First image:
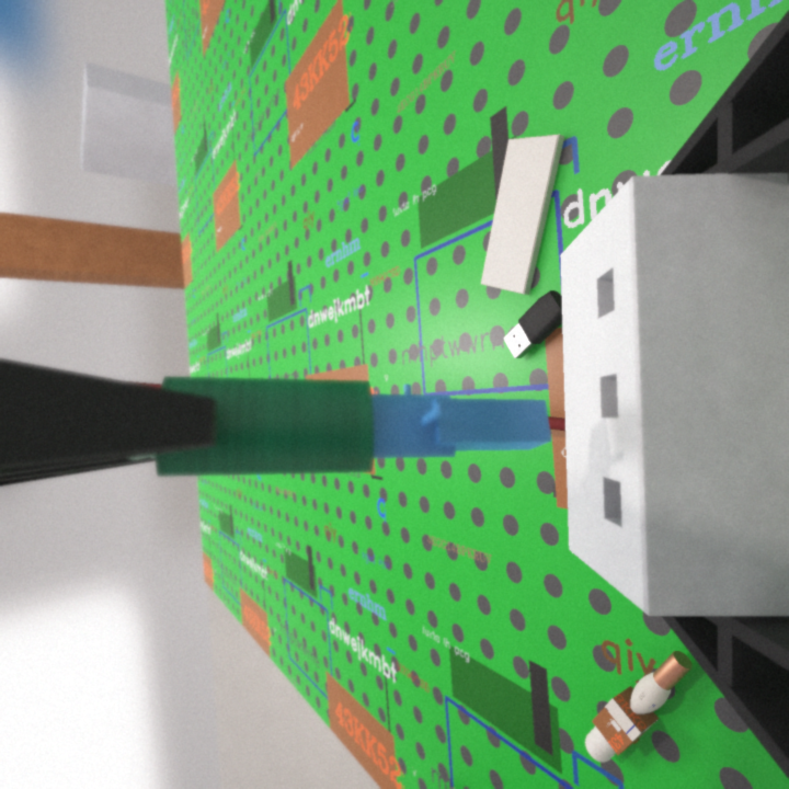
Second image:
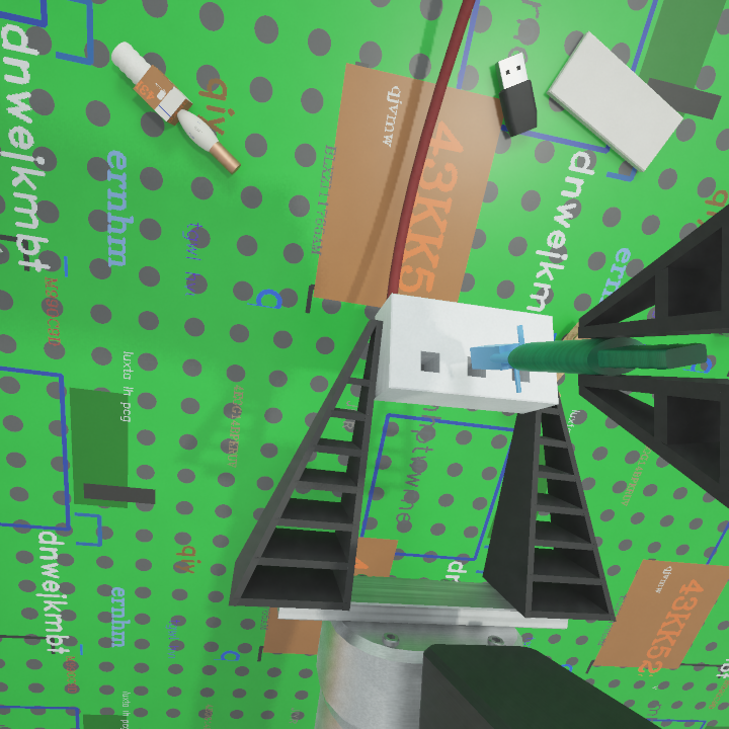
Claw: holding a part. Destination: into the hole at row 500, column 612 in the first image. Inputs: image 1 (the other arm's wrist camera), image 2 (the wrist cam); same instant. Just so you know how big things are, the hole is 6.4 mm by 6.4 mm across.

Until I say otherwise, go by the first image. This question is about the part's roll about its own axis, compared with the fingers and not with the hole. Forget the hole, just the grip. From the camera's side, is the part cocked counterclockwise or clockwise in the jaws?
counterclockwise
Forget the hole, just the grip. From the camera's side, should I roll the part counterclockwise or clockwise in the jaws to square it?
clockwise
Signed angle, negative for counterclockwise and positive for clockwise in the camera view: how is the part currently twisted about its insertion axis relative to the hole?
-14°
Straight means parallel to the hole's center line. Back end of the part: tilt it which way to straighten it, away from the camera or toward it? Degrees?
Away from the camera, 16°
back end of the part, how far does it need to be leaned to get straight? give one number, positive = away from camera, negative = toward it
+16°
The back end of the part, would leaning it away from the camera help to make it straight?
Yes
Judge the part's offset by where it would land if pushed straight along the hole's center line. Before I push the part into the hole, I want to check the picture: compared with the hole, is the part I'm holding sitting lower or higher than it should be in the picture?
higher
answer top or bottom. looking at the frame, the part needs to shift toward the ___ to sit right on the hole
bottom
